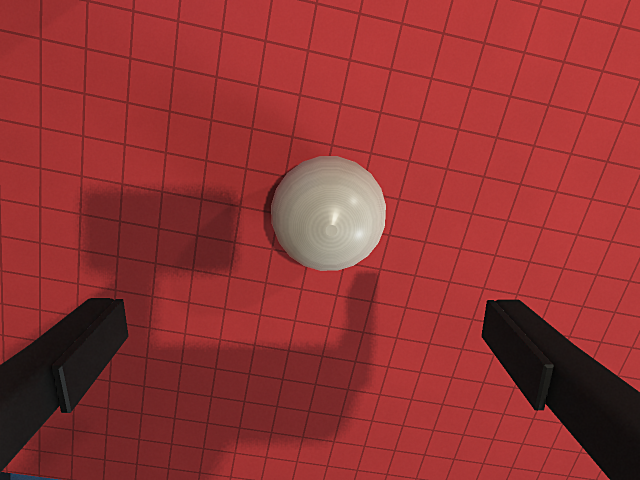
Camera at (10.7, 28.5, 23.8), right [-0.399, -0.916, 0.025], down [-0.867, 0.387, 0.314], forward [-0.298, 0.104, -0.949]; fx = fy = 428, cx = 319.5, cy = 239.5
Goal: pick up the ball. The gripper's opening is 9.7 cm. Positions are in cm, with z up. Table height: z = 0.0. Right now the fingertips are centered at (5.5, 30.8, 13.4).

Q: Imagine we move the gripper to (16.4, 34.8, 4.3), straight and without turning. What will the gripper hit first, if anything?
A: Nothing

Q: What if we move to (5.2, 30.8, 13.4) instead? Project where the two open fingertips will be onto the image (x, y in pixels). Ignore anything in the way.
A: (133, 327) and (486, 327)

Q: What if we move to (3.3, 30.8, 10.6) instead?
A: (194, 328) and (471, 329)

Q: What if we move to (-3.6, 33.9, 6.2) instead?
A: (228, 417) and (421, 417)
